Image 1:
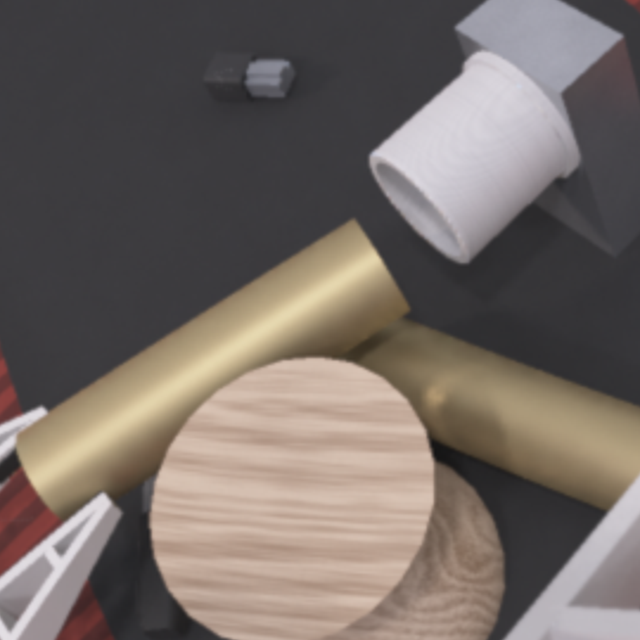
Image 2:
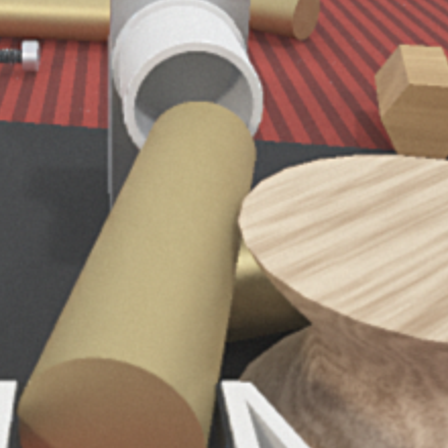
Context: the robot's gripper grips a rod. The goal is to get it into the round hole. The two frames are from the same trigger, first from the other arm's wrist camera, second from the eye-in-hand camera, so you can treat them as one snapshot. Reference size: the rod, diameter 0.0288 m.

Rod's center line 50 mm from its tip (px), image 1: (228, 362)
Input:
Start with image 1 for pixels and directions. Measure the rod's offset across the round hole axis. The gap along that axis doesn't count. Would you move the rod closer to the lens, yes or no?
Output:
Yes
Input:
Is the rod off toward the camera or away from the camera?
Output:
away from the camera
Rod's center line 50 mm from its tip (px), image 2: (171, 242)
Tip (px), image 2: (200, 153)
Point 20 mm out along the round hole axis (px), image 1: (364, 259)
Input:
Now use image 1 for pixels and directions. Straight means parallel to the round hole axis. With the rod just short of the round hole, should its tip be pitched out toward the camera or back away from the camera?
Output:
Back away from the camera
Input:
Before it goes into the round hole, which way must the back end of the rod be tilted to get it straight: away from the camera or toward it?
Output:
The back end must be tilted 9° toward the camera.
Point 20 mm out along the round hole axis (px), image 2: (202, 135)
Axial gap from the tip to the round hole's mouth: 17 mm
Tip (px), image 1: (382, 264)
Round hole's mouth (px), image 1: (417, 210)
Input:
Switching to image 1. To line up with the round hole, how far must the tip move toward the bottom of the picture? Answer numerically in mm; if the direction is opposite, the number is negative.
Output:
-4
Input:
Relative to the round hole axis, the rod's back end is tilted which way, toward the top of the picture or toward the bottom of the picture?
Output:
Up
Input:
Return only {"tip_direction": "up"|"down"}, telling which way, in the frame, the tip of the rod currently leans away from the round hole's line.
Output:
{"tip_direction": "down"}
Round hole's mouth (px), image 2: (193, 108)
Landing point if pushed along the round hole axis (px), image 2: (192, 129)
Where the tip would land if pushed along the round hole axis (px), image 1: (425, 224)
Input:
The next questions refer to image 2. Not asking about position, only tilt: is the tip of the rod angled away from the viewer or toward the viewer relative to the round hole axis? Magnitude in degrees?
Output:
Away, 5°
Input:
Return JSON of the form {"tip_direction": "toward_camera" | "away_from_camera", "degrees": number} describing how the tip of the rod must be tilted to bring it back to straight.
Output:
{"tip_direction": "toward_camera", "degrees": 5}
